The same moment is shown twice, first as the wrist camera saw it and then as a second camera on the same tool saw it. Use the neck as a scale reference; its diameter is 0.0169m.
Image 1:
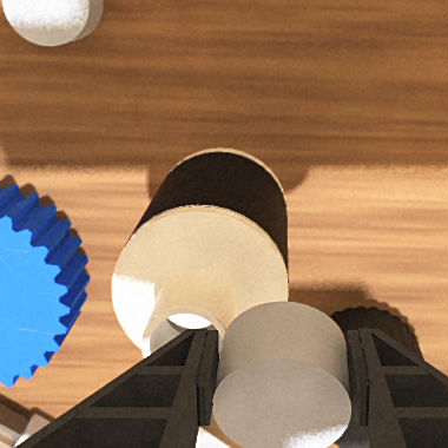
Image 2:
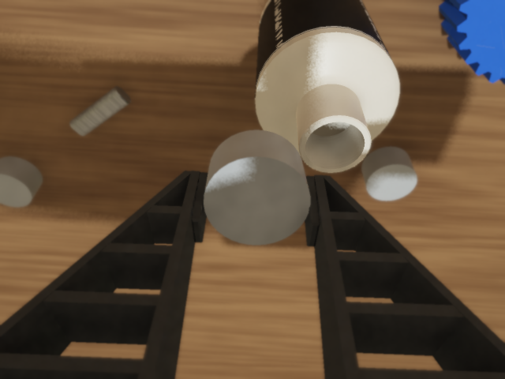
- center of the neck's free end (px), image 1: (186, 346)
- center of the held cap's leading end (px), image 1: (284, 348)
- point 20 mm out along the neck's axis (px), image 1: (166, 423)
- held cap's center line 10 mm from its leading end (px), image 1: (282, 395)
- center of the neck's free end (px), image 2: (334, 146)
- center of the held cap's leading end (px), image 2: (256, 172)
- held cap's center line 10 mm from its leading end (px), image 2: (256, 196)
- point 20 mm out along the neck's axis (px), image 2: (346, 207)
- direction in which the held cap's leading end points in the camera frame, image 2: [-0.01, -0.54, 0.84]
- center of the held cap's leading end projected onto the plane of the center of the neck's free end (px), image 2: (256, 156)
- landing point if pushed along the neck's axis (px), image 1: (284, 329)
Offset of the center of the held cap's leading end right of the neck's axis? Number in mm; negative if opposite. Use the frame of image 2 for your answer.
-18.7
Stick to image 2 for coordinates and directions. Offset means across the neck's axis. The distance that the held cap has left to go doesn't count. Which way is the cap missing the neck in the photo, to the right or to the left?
It's missing it to the left.
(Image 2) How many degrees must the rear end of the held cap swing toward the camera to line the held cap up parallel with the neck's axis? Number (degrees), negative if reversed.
-11
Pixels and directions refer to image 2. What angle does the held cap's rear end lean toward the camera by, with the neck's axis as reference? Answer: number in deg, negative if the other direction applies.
11
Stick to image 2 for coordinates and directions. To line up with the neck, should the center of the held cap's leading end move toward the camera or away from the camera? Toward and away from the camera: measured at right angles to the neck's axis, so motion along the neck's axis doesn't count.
toward
